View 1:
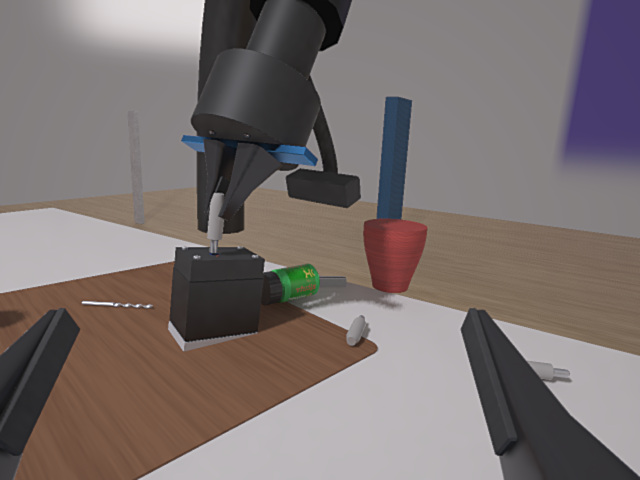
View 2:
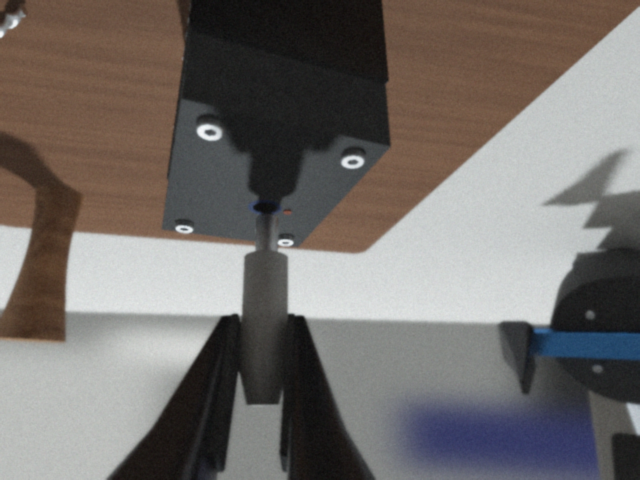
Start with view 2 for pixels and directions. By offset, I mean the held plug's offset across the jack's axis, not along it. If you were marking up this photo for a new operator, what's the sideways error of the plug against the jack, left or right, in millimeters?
Right, 0.7 mm
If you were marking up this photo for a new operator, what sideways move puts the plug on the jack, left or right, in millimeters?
Left, 0.7 mm
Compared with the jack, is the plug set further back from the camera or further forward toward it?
Further back
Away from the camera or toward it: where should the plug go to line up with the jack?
Toward it
